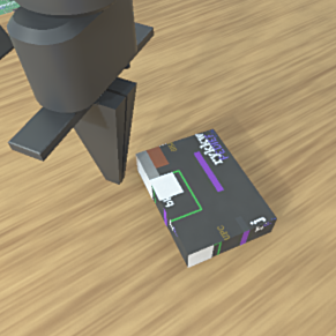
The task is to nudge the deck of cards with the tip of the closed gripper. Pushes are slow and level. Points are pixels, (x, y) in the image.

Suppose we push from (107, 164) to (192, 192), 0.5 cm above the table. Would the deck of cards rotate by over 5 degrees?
Yes.
